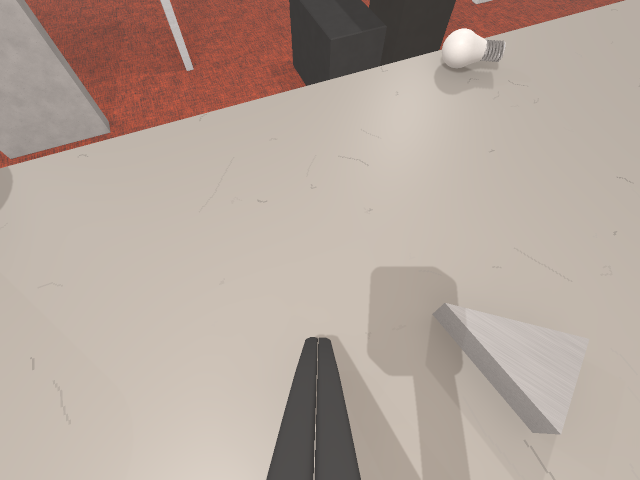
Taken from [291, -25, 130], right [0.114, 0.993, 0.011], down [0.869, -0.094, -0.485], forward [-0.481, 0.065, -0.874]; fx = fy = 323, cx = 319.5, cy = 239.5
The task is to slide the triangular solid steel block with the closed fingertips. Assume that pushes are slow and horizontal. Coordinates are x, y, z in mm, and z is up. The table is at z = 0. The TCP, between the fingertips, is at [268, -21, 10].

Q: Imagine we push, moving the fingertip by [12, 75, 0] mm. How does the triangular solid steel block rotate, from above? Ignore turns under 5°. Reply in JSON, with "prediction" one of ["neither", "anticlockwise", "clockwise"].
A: {"prediction": "clockwise"}

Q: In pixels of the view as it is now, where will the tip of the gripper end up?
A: [530, 354]
